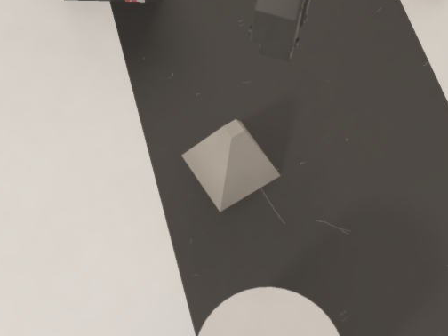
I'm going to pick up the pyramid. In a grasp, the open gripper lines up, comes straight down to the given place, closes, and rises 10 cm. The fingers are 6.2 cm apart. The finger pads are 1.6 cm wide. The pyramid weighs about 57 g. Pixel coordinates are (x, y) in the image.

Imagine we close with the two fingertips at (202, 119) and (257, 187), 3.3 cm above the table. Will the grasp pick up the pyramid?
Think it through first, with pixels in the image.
Way in: clear.
The fingers overlap it by 2.5 cm from their tips.
Width at the pads: 2.8 cm
Once gripped, the pads press on it about 20° from head-on.
Weight: about 57 g
Center of mass: (231, 155), 0.5 cm horizontally from the middle of where it's gripped
The pads can hold that.
Answer: Yes
